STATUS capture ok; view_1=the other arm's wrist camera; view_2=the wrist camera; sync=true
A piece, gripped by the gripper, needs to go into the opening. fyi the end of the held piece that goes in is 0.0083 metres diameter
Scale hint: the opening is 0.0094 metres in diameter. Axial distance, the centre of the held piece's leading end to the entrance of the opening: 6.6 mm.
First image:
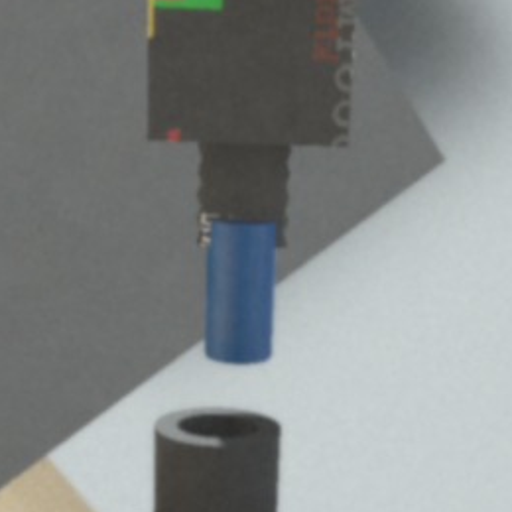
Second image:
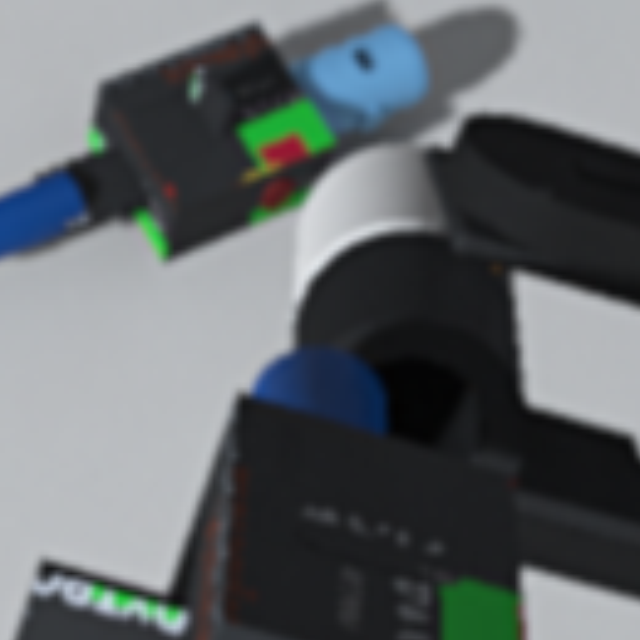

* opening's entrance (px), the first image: (218, 425)
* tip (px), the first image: (238, 356)
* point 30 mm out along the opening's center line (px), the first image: (225, 167)
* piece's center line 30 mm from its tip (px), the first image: (246, 100)
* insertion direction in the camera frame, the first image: [-0.04, 0.94, 0.33]
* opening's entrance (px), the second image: (408, 427)
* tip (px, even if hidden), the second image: (316, 406)
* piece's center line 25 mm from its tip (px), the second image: (311, 598)
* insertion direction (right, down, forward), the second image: [-0.04, -0.46, 0.88]
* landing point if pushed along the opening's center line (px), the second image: (317, 361)
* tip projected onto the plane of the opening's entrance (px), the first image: (236, 408)
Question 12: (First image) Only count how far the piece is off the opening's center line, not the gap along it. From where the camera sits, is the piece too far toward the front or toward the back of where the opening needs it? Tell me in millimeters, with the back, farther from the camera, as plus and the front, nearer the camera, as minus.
+7 mm
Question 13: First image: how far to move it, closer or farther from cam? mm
closer, 7 mm
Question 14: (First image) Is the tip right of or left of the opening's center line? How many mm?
right, 2 mm
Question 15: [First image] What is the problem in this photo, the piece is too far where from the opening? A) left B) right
B
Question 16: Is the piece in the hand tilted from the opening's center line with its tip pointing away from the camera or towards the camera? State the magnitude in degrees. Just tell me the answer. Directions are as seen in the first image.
0 degrees
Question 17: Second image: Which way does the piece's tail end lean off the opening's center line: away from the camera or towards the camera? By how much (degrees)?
0 degrees
